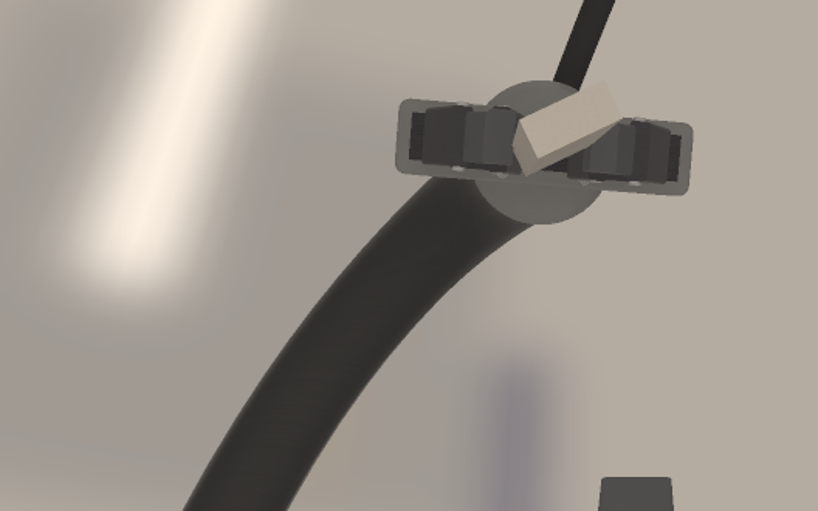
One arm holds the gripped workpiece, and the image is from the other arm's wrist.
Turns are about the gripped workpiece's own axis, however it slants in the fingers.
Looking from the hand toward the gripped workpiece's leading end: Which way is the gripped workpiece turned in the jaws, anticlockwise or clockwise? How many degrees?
30 degrees clockwise

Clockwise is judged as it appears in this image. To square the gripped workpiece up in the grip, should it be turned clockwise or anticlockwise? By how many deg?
30 degrees clockwise

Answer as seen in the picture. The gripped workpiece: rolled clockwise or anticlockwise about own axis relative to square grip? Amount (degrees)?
30 degrees anticlockwise

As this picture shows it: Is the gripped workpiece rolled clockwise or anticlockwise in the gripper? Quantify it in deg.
30 degrees anticlockwise
